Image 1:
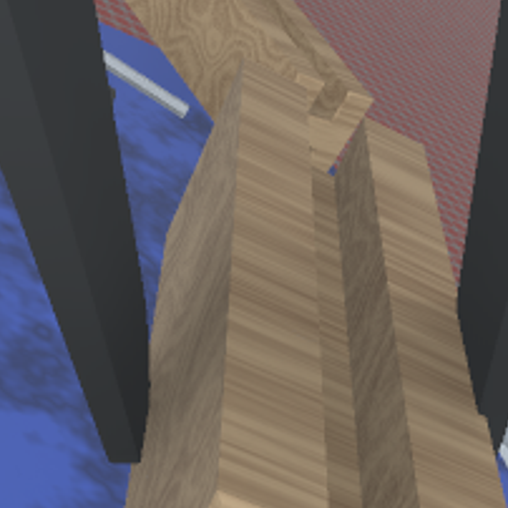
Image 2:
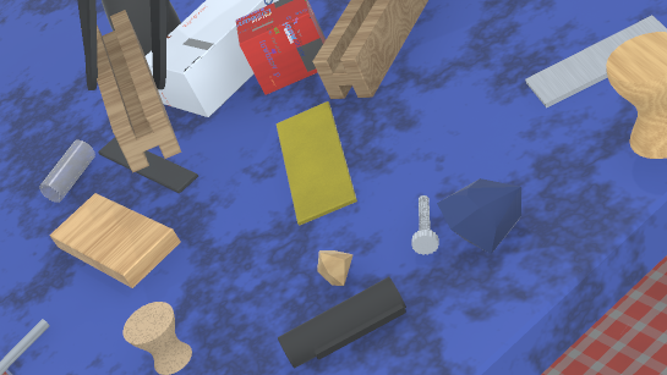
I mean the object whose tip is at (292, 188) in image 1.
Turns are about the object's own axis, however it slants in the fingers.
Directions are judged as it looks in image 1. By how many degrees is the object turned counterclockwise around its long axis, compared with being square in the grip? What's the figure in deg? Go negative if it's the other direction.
-26

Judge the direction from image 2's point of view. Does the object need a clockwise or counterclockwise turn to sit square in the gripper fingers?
Clockwise

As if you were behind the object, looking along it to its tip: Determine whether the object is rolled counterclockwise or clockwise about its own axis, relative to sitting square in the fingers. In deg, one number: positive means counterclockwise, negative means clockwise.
-26
